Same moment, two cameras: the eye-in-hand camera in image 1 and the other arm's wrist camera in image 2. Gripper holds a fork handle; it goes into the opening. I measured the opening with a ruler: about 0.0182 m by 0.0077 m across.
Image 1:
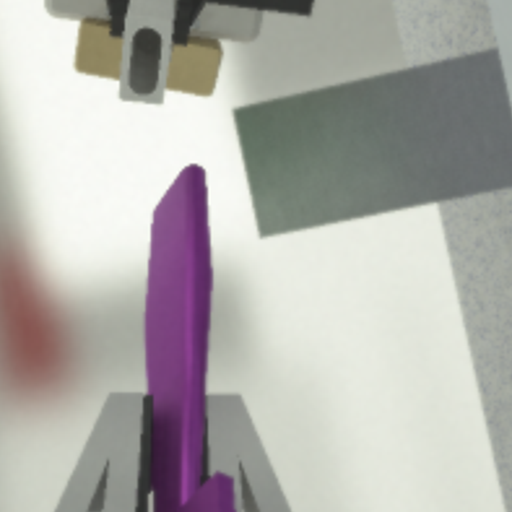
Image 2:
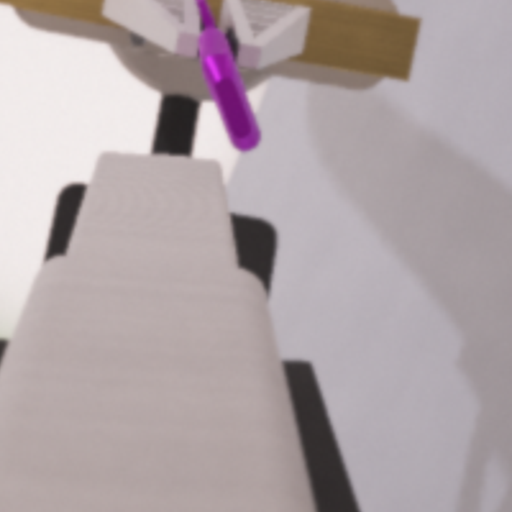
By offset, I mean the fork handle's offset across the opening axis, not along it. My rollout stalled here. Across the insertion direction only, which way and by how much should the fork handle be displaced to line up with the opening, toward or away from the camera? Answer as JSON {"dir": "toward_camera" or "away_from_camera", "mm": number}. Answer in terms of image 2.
{"dir": "away_from_camera", "mm": 5.4}
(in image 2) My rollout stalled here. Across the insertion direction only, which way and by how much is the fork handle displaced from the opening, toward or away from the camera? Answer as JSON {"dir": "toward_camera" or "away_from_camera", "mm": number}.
{"dir": "toward_camera", "mm": 5.4}
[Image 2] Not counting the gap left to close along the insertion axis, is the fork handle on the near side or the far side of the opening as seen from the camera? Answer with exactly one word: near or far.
near
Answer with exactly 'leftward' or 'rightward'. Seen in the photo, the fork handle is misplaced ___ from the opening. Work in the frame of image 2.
rightward
